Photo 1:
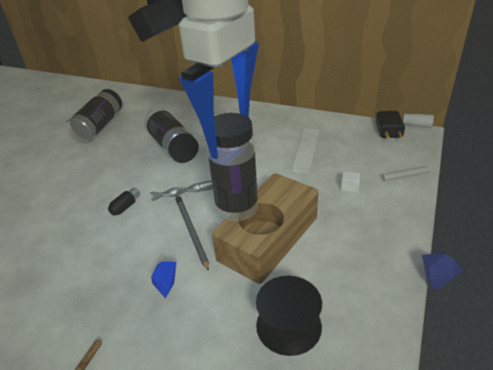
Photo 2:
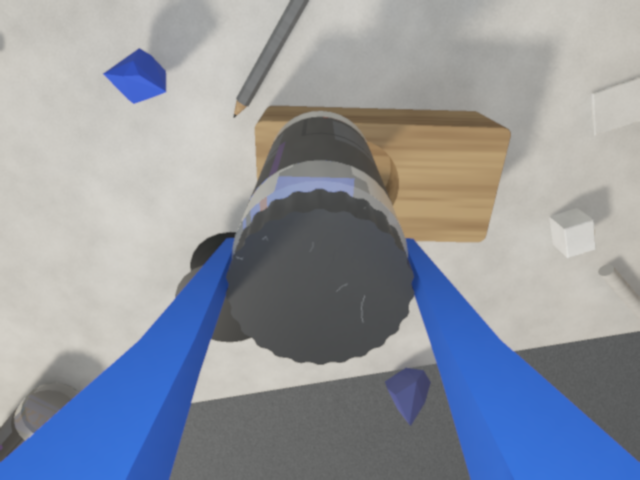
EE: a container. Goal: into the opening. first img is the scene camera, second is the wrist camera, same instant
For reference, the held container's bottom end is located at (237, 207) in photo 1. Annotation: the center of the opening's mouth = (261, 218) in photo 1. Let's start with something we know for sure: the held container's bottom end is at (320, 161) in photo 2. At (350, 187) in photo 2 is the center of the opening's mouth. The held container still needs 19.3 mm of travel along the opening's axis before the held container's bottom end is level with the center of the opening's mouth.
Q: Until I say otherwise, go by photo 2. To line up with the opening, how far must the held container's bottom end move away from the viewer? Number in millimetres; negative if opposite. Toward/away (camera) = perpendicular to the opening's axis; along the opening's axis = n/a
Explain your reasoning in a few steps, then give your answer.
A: Photo 2: leading end at (320, 161), opening at (350, 187)
Photo 1: leading end at (237, 207), opening at (261, 218)
Let g be the gap along the axis, d the offset away from photo 2's camera, and s the offset to the right in photo 2
s ≈ -13.6 mm
In photo 2 it looks -14.2 mm out along the axis: 0.36 g + 0.93 d + 0.08 s = -14.2
In photo 1 it looks 12.7 mm out along the axis: 0.72 g - 0.33 d + 0.61 s = 12.7
Solving: g = 19.3 mm, d = -21.6 mm
=> 21.6
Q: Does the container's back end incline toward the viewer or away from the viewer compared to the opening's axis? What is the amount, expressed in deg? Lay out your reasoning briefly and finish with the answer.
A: If it were straight, the container would be seen about 17° from end-on
It's seen about 17° from end-on
Its back end leans 17 - 17 = 0°
=> 0°
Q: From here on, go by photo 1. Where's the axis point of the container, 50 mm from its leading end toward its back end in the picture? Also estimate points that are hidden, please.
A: (233, 171)
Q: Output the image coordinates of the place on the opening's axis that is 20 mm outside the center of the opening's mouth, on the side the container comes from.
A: (260, 204)
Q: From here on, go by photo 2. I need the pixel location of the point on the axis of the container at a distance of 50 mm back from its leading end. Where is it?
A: (320, 204)
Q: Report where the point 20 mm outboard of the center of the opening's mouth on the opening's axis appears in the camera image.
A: (353, 202)
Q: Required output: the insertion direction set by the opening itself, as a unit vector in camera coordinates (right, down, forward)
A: [0.00, -0.47, 0.88]
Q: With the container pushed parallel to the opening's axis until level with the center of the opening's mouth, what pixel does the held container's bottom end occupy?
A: (320, 150)
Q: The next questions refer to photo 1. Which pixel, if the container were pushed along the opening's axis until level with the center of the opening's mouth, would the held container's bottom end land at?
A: (238, 220)
